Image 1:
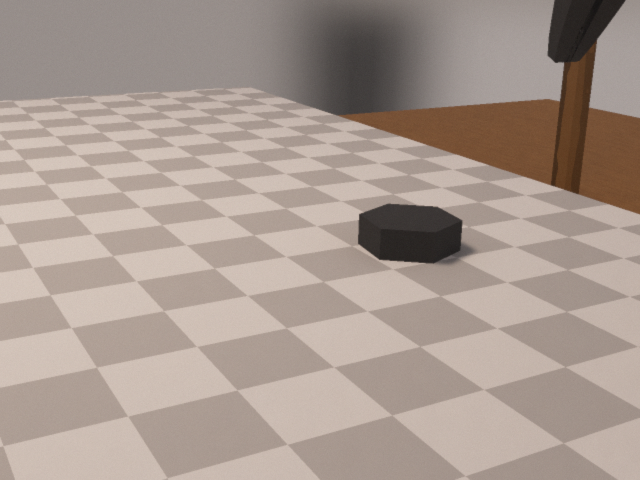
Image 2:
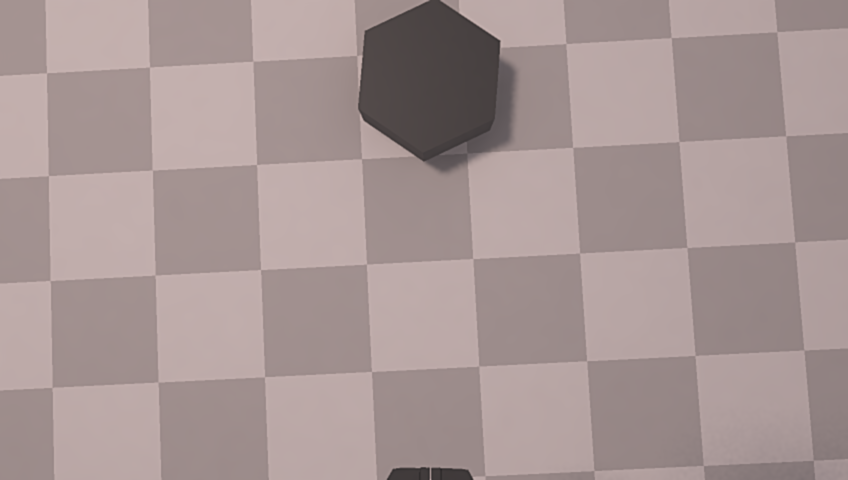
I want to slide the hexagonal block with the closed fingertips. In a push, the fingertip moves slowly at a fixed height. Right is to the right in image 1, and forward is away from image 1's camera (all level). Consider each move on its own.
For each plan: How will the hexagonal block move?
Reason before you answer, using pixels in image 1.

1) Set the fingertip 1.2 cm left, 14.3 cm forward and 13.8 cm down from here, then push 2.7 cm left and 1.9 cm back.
Center of mass: (409, 232)
Path: (475, 221) to (443, 228)
Looking along the push, its line passes 1.8 cm left of the center of mass.
Pushing on the left turns it clockwise.
Answer: It slides, and turns clockwise by about 20° (seen from above).

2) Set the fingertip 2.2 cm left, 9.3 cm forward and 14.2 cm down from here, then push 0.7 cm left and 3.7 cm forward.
Center of mass: (409, 232)
Path: (473, 249) to (455, 232)
Looking along the push, its line passes 3.4 cm right of the center of mass.
Pushing on the right turns it counterclockwise.
Answer: It slides, and turns counterclockwise by about 15° (seen from above).

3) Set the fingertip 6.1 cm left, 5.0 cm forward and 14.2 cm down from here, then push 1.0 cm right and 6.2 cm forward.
Center of mass: (409, 232)
Path: (425, 269) to (428, 239)
Looking along the push, its line passes 1.4 cm right of the center of mass.
Pushing on the right turns it counterclockwise.
Answer: It slides, and turns counterclockwise by about 20° (seen from above).

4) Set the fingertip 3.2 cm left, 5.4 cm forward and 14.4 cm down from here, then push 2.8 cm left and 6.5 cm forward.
Center of mass: (409, 232)
Path: (468, 270) to (415, 239)
Looking along the push, its line passes 0.1 cm left of the center of mass.
That leaves almost no lever to turn it.
Answer: It slides along with almost no turn.
